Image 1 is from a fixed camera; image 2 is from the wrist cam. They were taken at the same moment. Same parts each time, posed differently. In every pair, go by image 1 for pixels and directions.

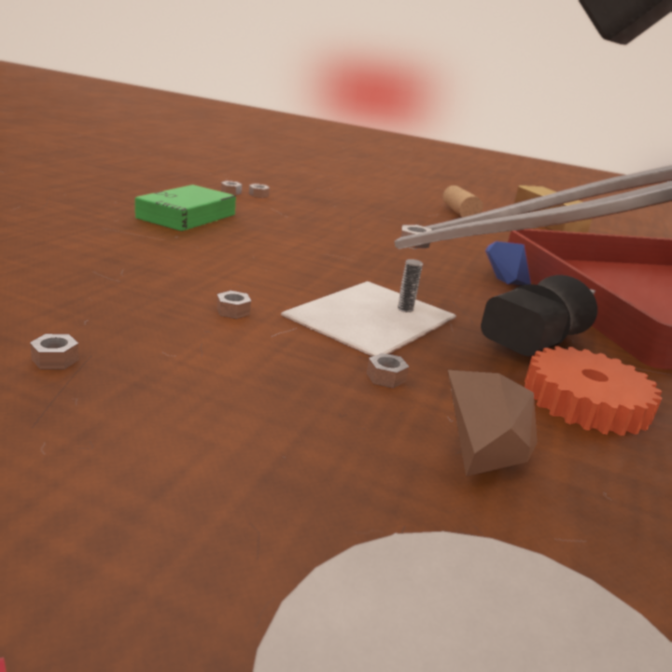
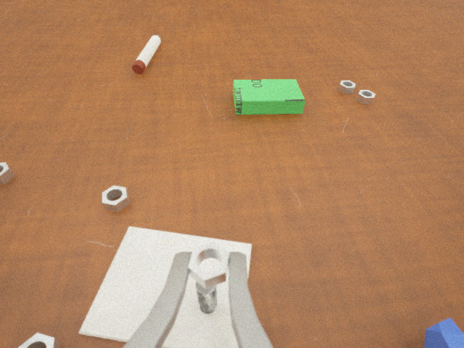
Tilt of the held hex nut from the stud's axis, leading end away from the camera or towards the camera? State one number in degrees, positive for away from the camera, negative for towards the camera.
0.8
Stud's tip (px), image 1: (414,262)

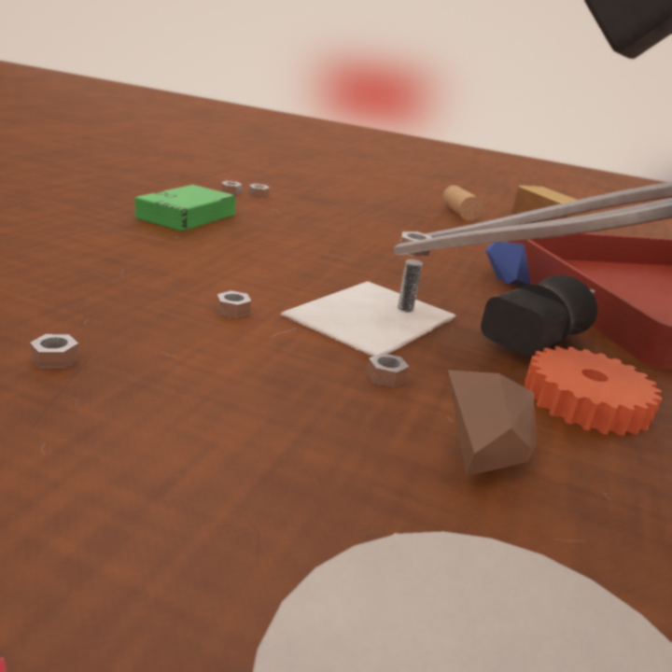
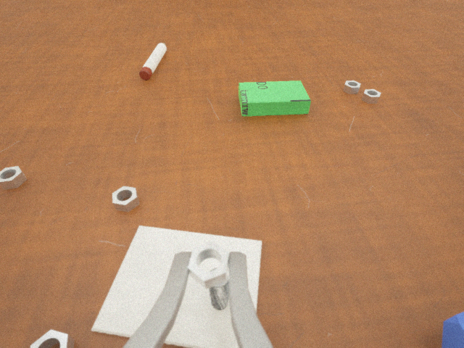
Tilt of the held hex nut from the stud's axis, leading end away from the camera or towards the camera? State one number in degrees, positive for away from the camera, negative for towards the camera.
1.3
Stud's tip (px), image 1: (414,262)

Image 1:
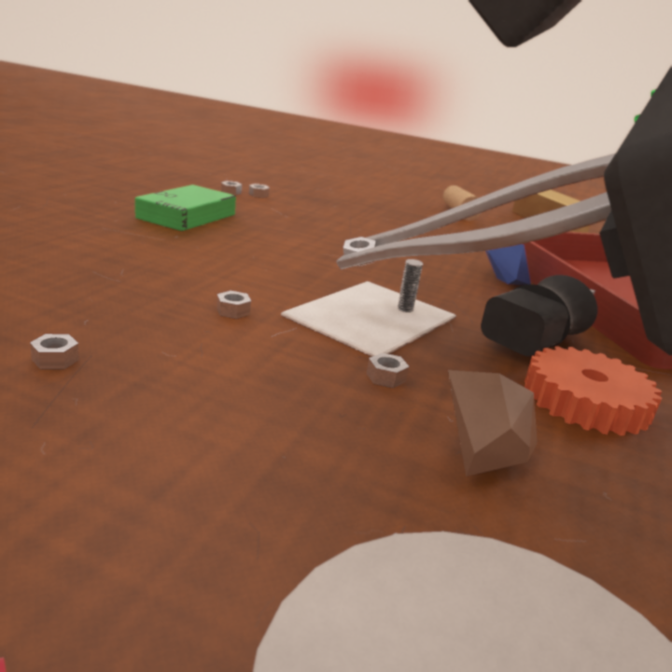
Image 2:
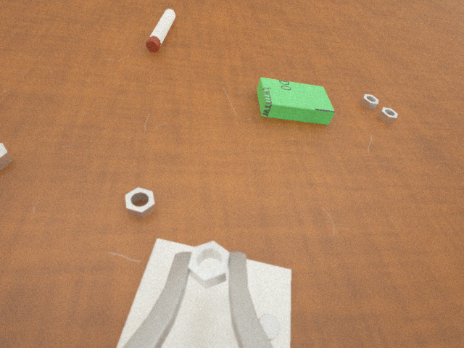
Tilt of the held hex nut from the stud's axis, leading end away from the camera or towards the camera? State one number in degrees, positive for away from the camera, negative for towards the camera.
8.4
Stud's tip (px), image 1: (414,262)

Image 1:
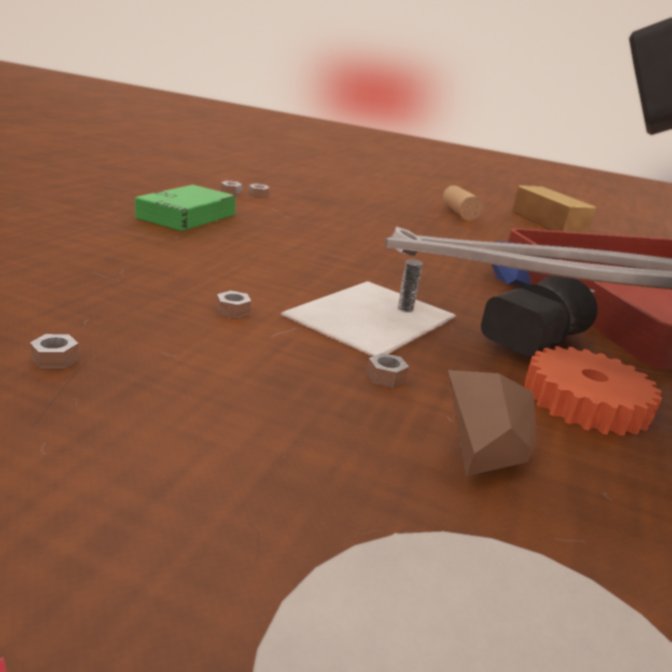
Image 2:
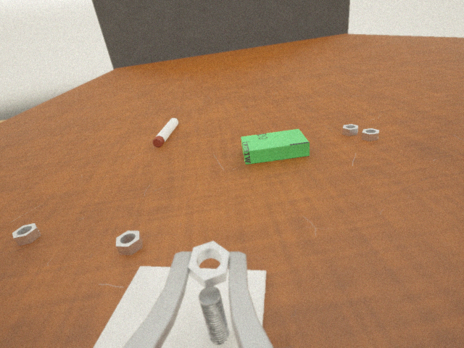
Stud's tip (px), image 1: (414,262)
